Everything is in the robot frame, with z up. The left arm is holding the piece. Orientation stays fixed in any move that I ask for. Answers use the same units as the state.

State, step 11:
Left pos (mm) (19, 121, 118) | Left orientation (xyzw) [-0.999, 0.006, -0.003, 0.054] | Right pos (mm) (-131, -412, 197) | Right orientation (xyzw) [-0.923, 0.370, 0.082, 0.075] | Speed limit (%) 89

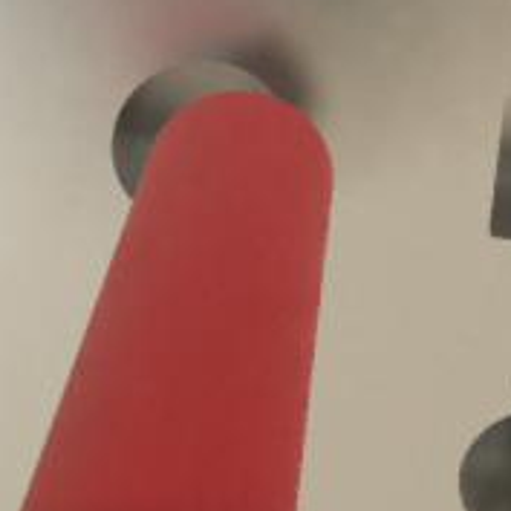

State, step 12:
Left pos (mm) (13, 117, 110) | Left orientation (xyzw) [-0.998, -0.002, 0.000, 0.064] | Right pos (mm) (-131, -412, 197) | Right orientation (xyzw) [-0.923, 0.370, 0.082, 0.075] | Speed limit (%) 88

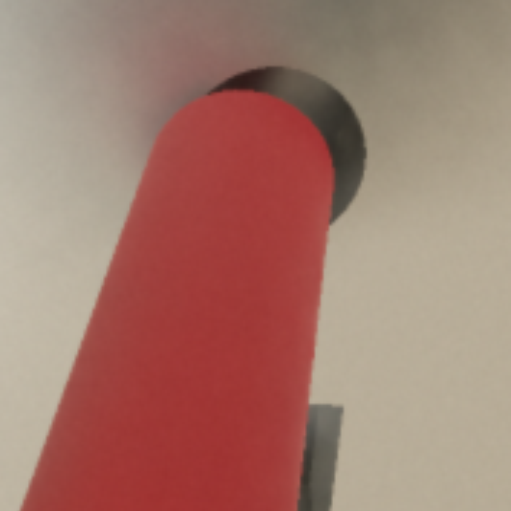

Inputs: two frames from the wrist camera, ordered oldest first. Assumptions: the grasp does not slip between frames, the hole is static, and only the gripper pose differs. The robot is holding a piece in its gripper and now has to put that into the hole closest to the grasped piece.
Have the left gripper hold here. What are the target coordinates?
(13, 117, 110)
